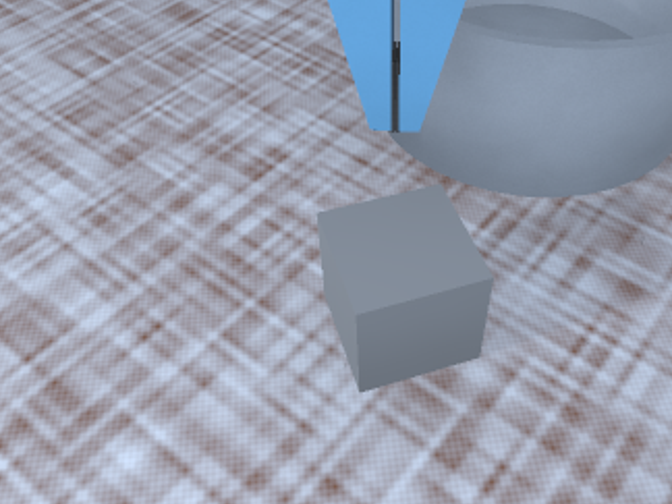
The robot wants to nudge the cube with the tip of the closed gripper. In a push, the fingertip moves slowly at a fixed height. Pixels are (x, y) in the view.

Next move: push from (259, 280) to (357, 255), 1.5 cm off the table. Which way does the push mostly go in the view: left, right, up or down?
right

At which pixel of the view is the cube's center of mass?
(400, 287)

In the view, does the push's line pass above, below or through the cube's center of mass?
Above it

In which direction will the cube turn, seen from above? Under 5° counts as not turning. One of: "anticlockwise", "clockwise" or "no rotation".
clockwise
